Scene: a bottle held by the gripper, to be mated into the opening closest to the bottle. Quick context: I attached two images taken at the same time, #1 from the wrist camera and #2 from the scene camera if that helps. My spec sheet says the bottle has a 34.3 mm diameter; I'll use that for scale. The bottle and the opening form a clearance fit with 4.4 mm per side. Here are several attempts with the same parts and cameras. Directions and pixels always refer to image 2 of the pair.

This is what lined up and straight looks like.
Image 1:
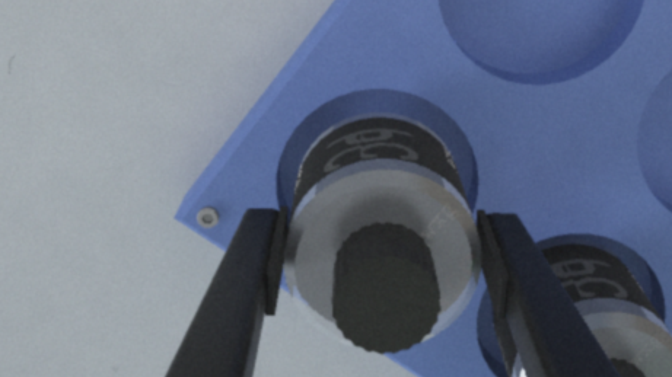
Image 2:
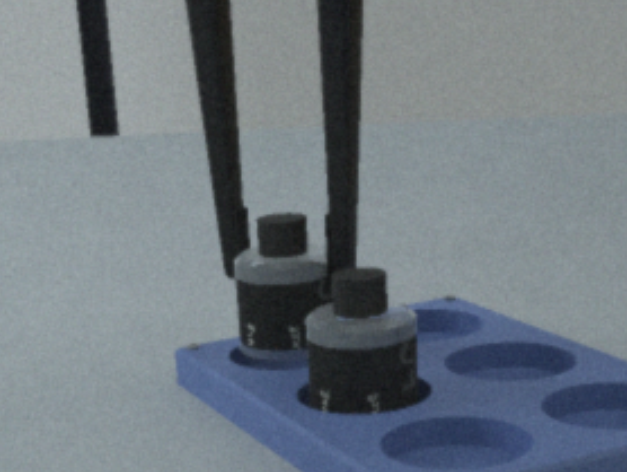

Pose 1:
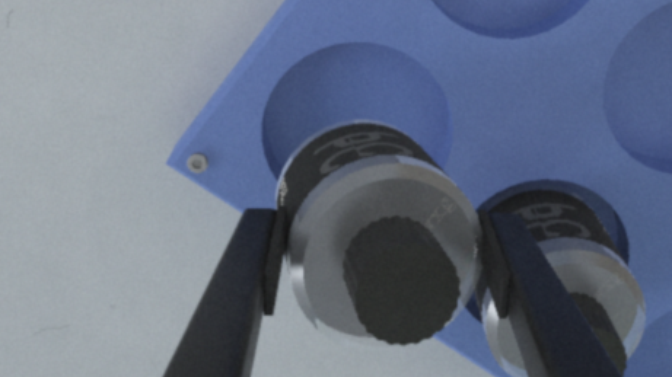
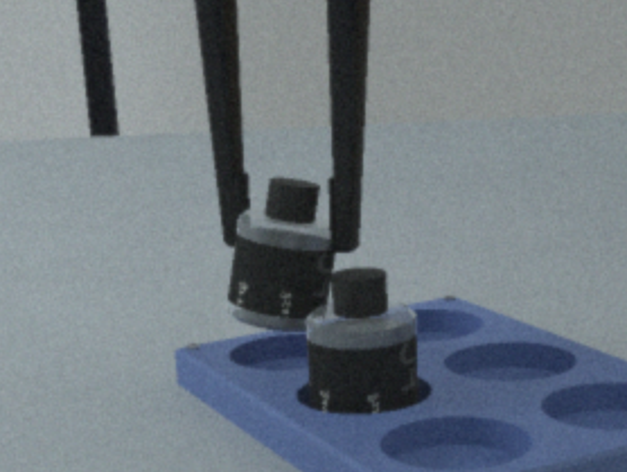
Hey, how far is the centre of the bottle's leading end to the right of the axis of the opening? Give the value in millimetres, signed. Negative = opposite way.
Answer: -5
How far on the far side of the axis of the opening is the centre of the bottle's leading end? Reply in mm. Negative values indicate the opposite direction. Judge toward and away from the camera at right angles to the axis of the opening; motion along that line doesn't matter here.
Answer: -7
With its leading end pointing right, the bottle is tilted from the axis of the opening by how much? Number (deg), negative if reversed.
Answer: -12
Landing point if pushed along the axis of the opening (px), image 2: (277, 358)
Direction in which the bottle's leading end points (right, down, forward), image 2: [-0.13, 0.94, 0.32]

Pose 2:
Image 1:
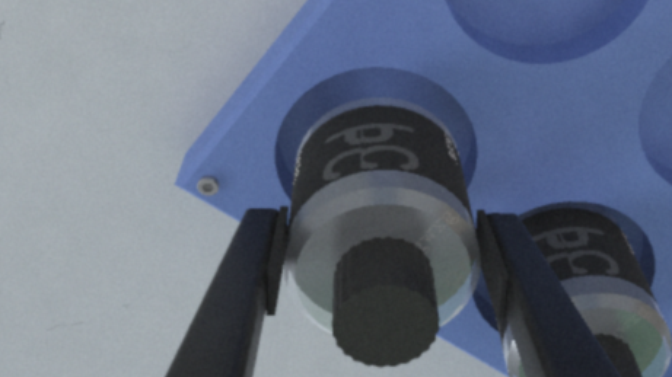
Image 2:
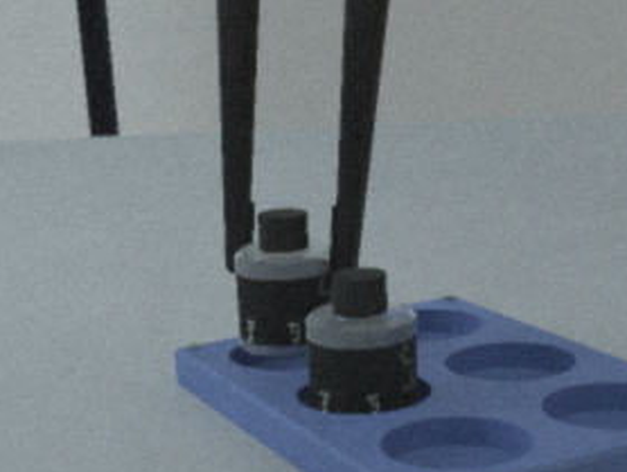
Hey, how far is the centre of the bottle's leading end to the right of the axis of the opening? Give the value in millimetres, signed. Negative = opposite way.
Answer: 0
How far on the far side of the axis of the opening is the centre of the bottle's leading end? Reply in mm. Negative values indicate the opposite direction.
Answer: -1
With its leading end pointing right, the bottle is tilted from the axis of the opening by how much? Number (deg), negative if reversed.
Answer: 0
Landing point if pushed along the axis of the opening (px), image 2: (289, 351)
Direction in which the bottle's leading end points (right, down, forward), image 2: [0.07, 0.94, 0.34]

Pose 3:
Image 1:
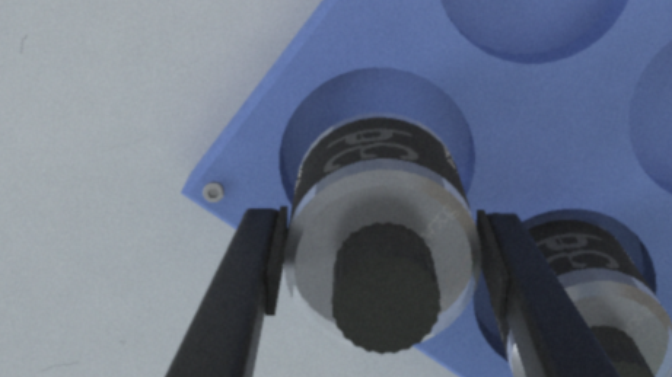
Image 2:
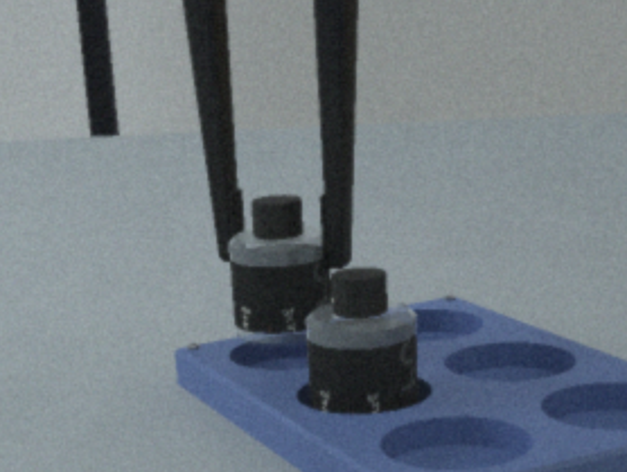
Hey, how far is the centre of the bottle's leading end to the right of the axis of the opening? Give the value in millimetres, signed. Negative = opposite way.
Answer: -1
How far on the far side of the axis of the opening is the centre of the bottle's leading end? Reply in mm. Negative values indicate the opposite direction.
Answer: -2
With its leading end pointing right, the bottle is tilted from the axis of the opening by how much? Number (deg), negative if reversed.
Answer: 0
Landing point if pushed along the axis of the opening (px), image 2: (285, 353)
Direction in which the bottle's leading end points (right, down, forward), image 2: [0.08, 0.94, 0.34]
